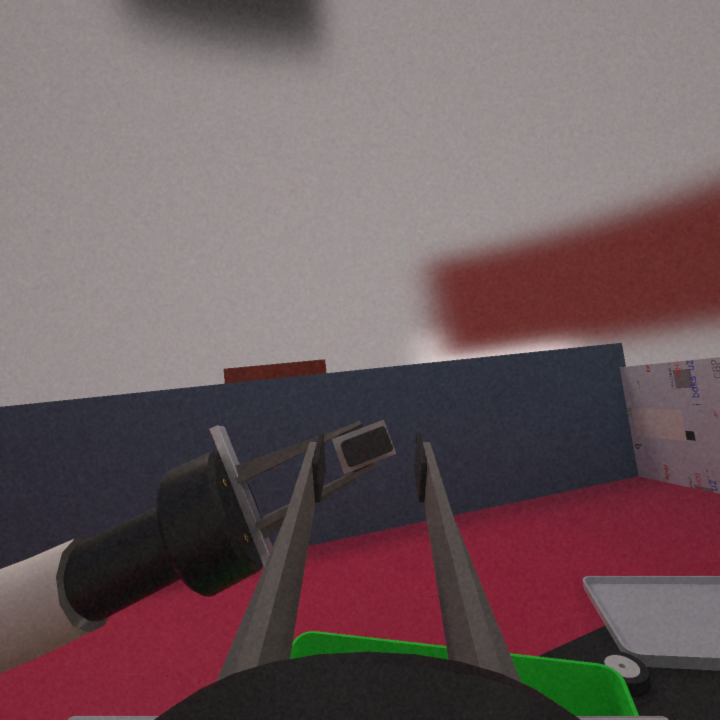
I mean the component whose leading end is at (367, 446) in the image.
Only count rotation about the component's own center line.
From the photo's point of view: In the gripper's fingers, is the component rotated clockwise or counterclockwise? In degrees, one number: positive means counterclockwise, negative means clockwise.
-5
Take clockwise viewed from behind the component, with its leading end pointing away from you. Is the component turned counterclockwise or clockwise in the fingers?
Counterclockwise
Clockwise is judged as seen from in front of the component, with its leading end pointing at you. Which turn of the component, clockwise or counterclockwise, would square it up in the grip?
Counterclockwise
